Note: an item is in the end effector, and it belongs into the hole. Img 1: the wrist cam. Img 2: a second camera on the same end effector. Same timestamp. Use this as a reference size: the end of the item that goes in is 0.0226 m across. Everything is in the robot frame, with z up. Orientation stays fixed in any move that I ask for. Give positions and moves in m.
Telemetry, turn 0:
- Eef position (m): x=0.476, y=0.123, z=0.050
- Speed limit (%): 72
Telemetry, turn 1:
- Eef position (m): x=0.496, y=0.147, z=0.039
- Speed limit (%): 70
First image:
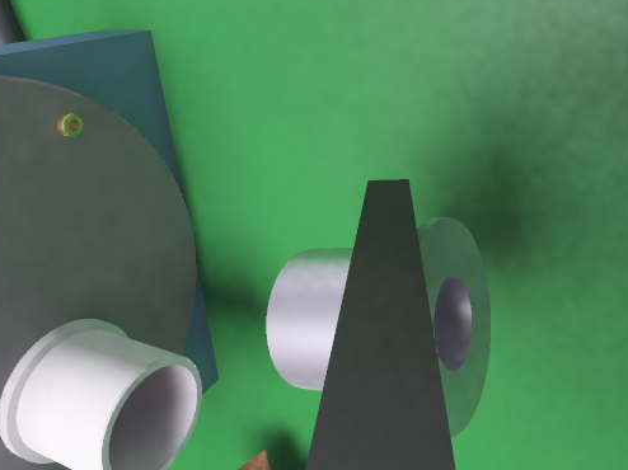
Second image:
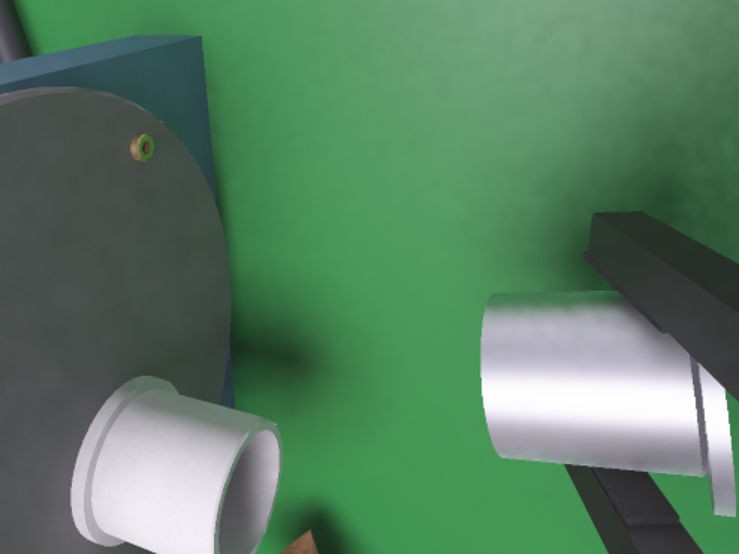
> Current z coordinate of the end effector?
0.039 m
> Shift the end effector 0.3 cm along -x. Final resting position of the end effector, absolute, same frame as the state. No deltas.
x=0.493, y=0.147, z=0.039
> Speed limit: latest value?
70%
